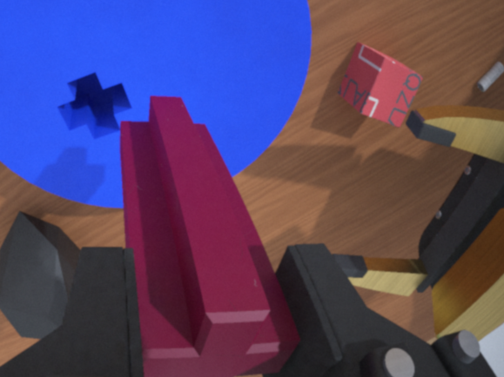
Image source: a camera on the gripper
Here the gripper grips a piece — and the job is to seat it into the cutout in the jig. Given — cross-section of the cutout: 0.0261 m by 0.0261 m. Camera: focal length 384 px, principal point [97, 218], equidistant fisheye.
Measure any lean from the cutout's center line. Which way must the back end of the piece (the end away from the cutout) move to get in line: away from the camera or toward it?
Away from the camera

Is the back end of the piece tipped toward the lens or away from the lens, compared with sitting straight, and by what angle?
Toward the lens, 2°

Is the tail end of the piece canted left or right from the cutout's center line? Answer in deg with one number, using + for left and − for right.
1

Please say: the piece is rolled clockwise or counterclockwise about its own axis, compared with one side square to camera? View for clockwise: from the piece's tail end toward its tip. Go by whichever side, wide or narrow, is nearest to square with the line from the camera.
Clockwise

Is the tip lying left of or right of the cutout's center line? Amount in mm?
20.0 mm right

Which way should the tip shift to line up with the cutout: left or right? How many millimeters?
20.0 mm left

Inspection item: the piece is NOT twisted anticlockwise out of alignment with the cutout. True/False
True

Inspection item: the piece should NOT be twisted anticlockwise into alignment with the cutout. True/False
False

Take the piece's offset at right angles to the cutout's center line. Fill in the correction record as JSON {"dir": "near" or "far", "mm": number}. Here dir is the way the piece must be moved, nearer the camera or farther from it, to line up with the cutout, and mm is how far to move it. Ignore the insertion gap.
{"dir": "far", "mm": 8.0}

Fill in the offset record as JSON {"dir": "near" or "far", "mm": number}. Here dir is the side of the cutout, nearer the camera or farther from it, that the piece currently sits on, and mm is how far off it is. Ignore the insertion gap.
{"dir": "near", "mm": 8.0}

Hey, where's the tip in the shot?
[161, 134]

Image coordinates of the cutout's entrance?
[94, 107]

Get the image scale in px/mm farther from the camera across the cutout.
2.4

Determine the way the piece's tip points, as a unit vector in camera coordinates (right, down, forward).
[0.02, -0.62, 0.78]

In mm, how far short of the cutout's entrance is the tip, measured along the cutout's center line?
41.6 mm

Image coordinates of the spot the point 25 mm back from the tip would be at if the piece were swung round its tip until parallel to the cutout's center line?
[177, 187]

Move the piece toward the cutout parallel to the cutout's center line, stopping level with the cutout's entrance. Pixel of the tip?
[145, 81]

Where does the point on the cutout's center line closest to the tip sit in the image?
[93, 166]

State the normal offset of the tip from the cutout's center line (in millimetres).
21.6
